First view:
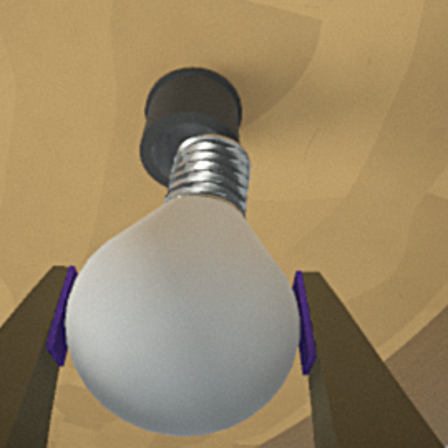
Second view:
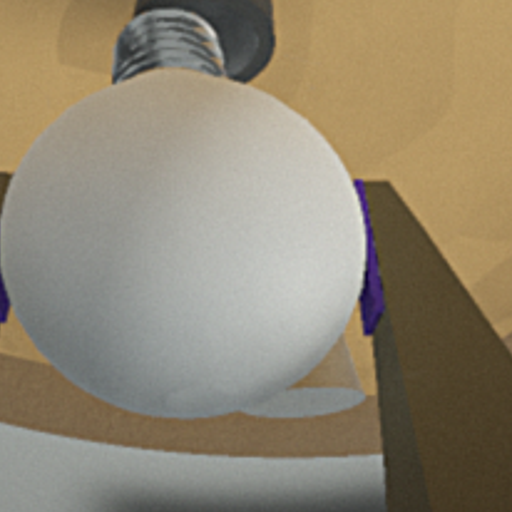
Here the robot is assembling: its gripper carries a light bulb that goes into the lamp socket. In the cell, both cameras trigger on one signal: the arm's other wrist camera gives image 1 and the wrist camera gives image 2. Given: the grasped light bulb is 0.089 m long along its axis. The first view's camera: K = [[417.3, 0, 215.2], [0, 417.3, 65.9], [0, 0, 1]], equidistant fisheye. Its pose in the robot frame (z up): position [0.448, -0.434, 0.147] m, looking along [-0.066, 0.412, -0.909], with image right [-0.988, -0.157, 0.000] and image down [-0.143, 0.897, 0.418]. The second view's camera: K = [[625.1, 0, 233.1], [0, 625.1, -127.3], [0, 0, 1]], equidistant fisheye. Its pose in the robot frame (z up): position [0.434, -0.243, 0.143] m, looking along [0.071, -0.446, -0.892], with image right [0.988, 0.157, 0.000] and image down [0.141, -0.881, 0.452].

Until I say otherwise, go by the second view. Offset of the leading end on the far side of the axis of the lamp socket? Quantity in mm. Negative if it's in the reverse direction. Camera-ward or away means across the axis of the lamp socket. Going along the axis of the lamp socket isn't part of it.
1.3
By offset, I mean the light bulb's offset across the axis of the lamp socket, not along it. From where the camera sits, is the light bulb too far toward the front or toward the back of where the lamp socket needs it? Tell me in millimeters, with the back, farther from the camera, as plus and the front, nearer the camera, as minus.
+1.3 mm
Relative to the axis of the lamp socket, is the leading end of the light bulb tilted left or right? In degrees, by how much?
Left, 6 deg
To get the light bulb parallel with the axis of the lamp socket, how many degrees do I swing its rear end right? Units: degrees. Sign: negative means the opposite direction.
-6
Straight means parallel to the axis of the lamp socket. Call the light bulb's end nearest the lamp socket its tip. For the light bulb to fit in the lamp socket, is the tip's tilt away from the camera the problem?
Yes
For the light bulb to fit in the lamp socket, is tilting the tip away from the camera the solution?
No
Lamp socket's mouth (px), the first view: [189, 155]
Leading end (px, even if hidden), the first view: [213, 159]
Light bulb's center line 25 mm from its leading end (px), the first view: [202, 219]
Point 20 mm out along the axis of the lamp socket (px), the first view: [186, 194]
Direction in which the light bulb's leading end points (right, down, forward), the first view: [0.13, -0.57, 0.82]
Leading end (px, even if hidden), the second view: [167, 51]
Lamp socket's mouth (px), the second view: [202, 43]
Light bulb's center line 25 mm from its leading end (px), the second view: [171, 116]
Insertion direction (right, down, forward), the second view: [0.00, -0.45, 0.89]
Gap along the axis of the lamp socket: 2.7 mm
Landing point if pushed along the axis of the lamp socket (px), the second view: [168, 44]
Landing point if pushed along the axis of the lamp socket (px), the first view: [213, 154]
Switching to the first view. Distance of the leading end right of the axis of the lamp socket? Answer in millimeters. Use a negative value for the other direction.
8.3
